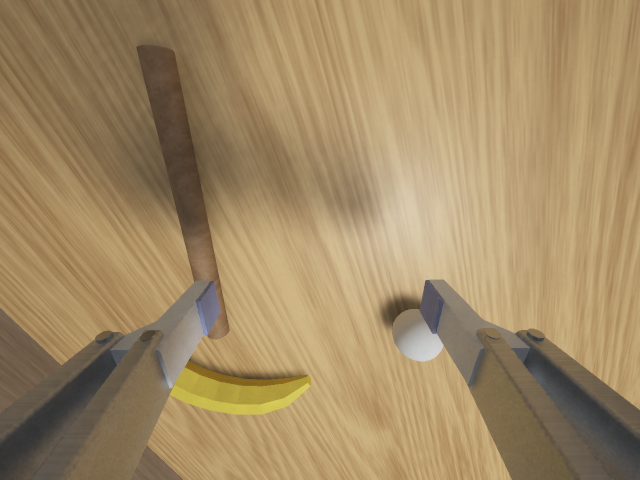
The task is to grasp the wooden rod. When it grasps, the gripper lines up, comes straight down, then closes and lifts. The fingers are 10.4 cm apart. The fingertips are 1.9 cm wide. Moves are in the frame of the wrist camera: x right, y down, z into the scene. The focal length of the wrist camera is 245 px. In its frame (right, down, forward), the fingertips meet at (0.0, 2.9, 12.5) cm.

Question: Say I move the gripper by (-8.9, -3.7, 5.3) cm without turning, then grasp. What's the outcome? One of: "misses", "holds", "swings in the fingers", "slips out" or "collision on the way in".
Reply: holds

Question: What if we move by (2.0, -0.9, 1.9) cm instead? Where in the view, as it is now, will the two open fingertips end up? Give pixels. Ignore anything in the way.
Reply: (265, 274) and (442, 273)

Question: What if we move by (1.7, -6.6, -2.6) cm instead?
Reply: (234, 148) and (492, 147)

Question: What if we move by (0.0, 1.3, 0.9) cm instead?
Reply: (224, 317) and (415, 316)

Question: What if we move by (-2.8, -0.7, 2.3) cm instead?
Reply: (186, 275) and (359, 274)
